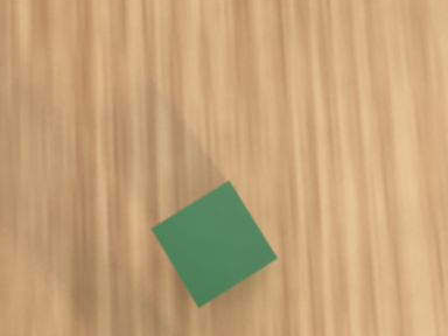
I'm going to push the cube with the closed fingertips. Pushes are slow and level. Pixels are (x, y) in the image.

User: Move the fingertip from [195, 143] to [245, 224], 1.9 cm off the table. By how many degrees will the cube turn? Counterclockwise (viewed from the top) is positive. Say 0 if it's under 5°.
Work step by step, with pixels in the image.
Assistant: In the image, it goes mostly down.
The center of mass is at [217, 243].
The push's line passes right of the center of mass.
Pushing down, right of the center of mass, turns it clockwise.
Answer: -47
